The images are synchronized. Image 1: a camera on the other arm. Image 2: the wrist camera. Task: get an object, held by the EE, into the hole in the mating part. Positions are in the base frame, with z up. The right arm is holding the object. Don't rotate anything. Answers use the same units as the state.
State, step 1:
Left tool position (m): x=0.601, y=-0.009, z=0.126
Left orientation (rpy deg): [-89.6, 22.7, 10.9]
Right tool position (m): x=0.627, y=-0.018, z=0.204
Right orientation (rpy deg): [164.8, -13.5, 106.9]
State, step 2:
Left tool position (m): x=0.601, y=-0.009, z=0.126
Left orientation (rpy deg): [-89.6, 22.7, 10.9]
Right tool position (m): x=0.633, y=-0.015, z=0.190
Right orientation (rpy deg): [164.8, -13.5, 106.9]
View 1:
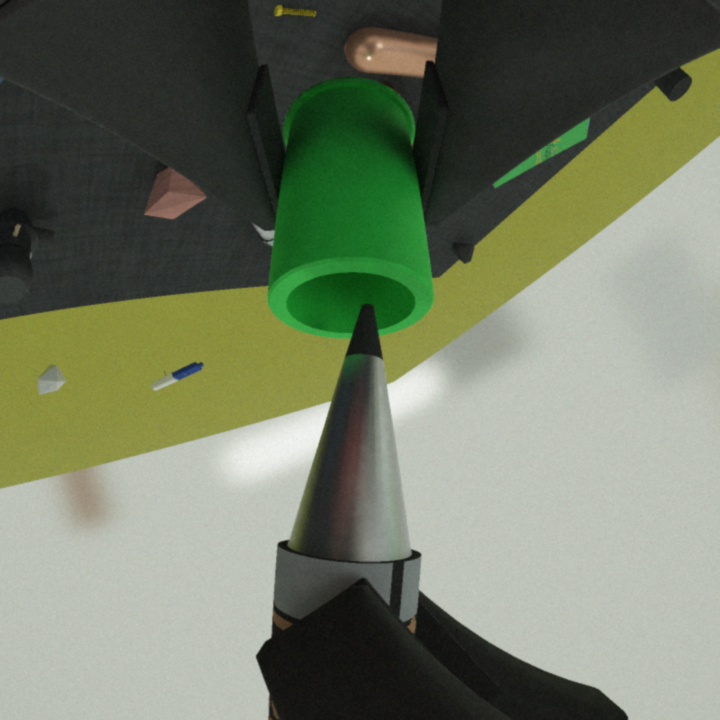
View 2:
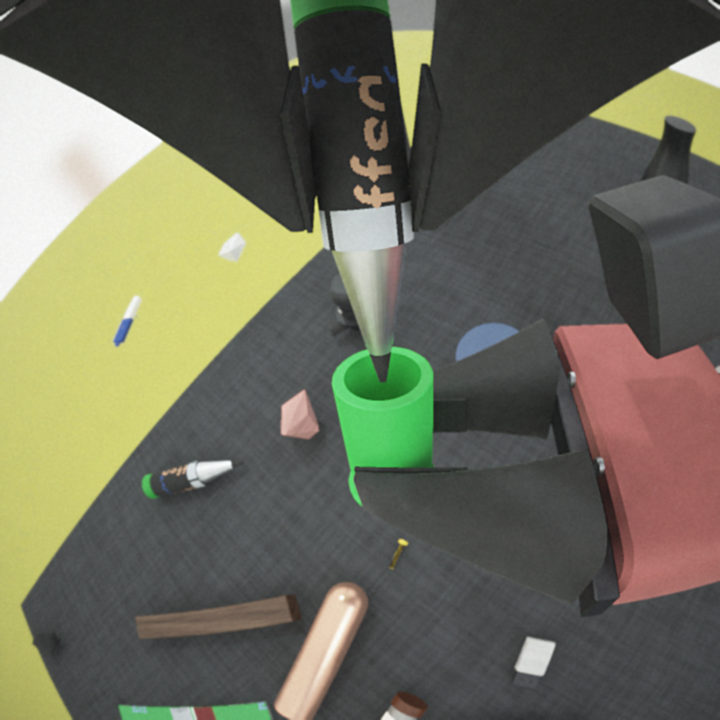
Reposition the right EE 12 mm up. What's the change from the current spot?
x=0.000, y=0.000, z=0.012

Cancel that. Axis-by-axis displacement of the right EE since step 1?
x=0.006, y=0.003, z=-0.014
